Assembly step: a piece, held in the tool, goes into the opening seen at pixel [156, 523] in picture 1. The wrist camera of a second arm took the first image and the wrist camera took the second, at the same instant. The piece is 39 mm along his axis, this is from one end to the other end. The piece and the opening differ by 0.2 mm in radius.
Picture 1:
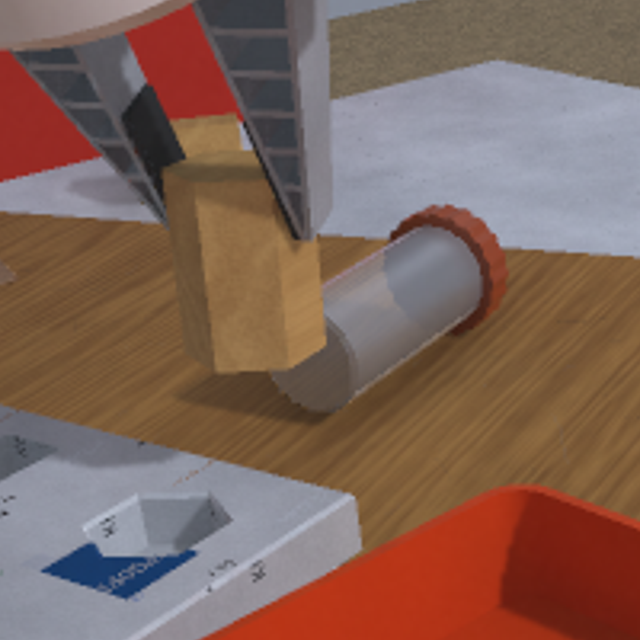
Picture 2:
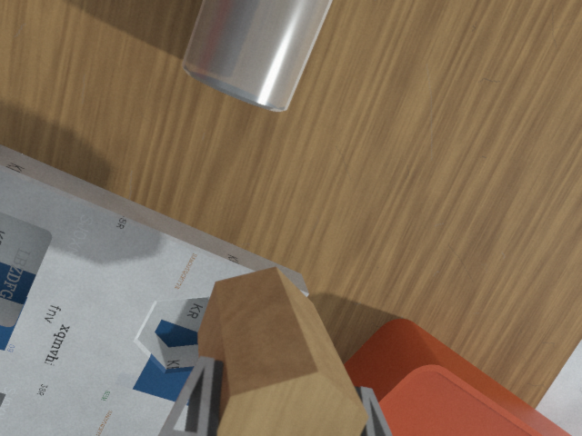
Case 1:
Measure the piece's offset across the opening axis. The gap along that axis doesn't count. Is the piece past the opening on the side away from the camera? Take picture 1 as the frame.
Yes
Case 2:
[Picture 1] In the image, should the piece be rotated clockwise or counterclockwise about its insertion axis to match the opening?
clockwise
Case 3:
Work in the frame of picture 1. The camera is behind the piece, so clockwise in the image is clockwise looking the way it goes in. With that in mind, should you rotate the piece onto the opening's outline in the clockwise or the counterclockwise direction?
Rotate it in the clockwise direction.
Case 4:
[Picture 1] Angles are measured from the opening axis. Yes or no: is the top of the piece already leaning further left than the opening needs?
no
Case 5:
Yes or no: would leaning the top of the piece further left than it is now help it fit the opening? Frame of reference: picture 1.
yes
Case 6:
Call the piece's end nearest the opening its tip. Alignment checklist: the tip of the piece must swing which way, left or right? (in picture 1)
right
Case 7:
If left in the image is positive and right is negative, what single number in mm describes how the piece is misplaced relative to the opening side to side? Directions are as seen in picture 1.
-26.3 mm
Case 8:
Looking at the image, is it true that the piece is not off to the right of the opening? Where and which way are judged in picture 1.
No
